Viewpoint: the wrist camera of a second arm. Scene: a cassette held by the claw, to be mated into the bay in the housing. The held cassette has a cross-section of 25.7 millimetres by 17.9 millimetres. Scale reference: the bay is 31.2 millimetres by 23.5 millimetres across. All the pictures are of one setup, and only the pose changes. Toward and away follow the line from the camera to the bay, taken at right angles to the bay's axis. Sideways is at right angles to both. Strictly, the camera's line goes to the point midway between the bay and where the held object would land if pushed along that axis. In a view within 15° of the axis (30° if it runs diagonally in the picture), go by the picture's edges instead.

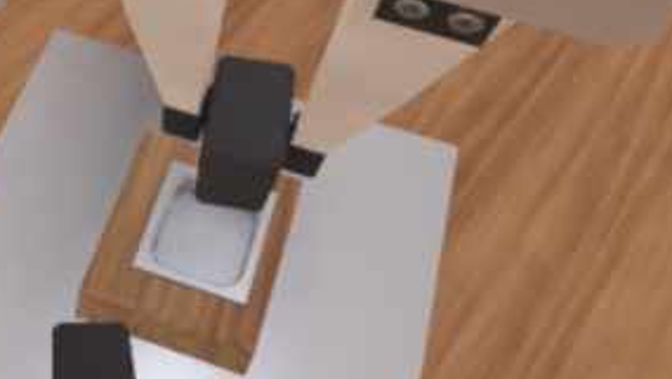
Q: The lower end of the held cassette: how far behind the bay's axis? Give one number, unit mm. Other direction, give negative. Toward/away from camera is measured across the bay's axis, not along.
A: 6.1
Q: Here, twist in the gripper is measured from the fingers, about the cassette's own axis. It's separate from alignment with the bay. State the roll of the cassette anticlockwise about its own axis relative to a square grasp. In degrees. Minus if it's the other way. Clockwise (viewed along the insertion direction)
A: 10
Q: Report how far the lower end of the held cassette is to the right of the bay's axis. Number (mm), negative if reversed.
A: 1.9
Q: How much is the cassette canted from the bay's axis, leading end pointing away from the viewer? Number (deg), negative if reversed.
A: 20
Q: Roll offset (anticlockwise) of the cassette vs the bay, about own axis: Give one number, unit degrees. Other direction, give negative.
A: 10
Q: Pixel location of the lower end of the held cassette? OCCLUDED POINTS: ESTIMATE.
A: [234, 162]
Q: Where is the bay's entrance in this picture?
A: [207, 228]
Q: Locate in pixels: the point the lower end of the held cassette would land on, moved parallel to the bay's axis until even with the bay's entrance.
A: [218, 213]

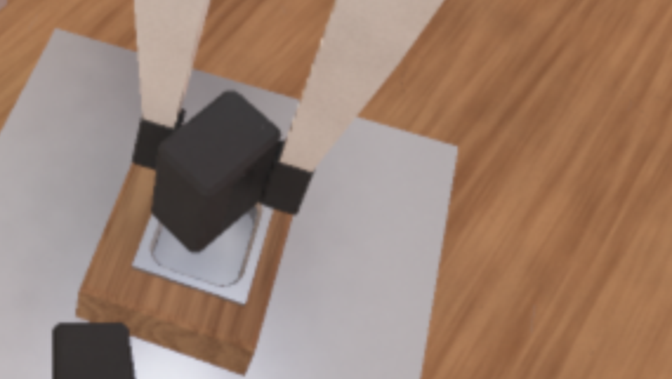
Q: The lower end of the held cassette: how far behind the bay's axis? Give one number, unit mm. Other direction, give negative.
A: 0.1
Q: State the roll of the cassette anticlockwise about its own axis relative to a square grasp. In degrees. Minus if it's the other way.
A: -29
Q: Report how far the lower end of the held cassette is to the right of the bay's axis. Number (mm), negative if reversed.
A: -2.0
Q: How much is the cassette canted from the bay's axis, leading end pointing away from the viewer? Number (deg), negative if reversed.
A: 12
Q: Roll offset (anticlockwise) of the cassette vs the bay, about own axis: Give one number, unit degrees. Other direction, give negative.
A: -29
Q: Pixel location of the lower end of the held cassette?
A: [205, 205]
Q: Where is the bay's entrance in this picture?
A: [207, 228]
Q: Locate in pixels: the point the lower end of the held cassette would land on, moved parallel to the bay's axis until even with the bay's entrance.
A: [199, 226]

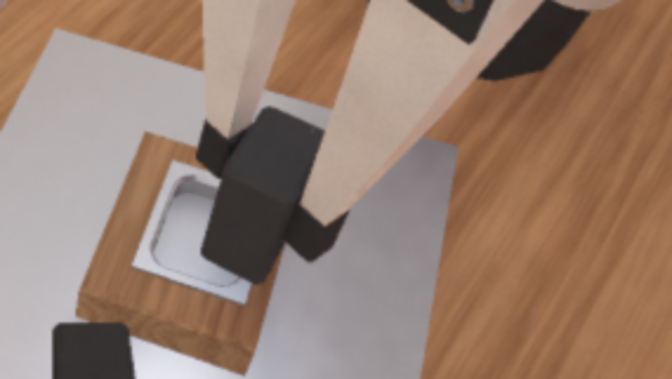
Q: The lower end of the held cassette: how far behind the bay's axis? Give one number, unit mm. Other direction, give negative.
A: -4.4
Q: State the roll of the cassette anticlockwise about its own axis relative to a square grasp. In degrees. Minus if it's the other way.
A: 21
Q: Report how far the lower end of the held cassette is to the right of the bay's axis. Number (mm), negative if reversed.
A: 11.1
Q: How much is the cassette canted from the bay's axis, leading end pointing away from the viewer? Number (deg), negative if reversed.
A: 0
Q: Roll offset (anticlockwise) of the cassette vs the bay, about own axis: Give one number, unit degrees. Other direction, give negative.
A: -11
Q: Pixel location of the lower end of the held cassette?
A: [248, 239]
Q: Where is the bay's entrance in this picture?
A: [207, 228]
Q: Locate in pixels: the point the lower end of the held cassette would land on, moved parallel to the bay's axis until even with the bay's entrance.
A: [243, 254]

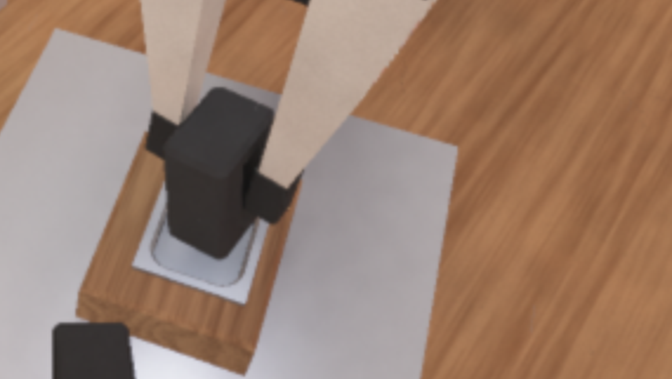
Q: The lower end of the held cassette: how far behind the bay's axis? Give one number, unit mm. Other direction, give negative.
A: 2.0
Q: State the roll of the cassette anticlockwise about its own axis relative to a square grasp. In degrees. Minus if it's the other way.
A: 0
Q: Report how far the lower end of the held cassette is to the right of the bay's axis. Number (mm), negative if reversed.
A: 2.2
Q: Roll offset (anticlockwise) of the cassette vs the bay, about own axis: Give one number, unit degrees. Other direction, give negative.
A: -17
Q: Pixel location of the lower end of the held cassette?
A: [219, 217]
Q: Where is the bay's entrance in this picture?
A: [207, 228]
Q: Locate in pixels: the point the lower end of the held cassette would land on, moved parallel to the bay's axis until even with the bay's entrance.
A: [216, 225]
